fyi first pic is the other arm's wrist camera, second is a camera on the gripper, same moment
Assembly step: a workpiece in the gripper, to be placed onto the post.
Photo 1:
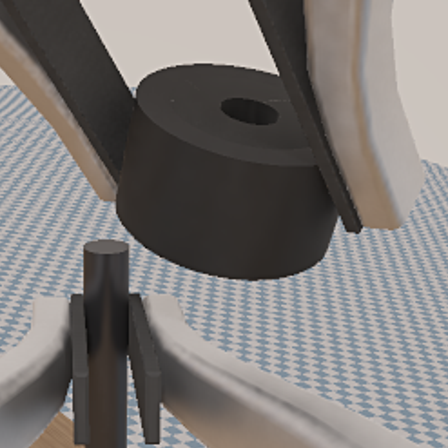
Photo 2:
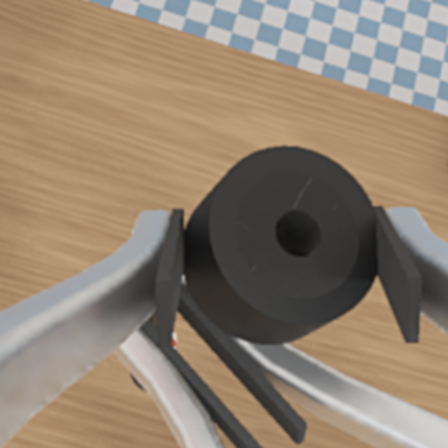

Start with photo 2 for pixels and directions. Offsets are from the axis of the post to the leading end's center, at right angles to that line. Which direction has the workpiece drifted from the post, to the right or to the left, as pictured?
It has drifted to the right.
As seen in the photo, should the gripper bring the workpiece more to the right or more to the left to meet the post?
It should bring it more to the left.
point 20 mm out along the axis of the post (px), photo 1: (107, 118)
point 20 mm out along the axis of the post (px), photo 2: (152, 239)
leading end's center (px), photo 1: (220, 224)
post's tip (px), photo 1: (106, 246)
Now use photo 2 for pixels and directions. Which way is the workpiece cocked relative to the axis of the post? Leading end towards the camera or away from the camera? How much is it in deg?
2° away
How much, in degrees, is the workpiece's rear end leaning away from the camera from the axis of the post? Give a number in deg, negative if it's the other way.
-2
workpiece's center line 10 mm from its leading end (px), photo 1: (236, 162)
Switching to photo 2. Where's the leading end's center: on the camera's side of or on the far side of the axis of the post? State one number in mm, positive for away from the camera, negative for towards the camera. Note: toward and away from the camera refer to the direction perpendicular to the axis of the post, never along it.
3.8
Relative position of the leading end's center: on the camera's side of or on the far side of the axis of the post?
far side
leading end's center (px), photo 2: (261, 262)
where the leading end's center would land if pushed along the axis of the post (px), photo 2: (258, 275)
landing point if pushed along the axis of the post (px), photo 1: (218, 269)
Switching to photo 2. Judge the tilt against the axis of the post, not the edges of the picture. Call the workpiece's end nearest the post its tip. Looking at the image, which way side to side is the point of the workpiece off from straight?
Left
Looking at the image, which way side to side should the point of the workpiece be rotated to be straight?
Right
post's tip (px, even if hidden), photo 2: (152, 279)
